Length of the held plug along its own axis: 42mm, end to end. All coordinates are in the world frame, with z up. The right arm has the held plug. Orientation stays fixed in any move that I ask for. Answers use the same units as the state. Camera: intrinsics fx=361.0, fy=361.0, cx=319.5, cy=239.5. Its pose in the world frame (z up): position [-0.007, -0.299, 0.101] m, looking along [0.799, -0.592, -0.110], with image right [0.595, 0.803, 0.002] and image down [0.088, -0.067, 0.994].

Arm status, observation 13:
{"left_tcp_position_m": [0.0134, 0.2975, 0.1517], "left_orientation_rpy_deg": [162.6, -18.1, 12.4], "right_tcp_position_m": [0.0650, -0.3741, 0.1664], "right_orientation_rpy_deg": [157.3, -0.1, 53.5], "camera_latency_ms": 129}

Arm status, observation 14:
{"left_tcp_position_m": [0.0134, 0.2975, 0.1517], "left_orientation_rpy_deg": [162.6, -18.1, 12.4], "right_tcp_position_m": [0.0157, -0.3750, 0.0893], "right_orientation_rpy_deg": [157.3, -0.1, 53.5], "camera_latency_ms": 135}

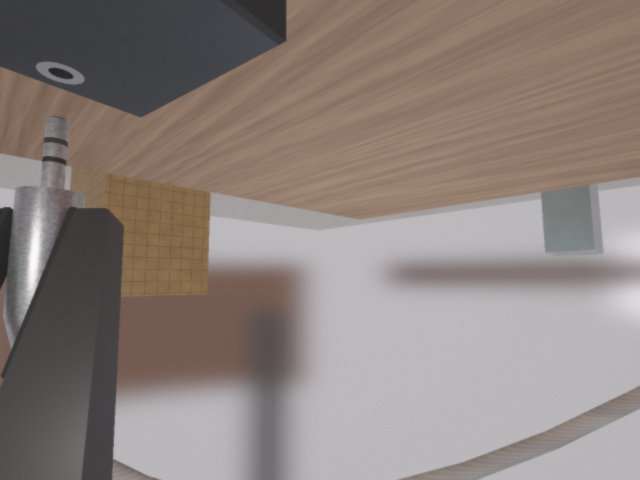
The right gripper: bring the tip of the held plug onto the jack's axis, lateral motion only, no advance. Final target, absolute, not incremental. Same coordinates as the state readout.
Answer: [0.0156, -0.3750, 0.0893]
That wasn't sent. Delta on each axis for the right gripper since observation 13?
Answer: [-0.0493, -0.0009, -0.0771]
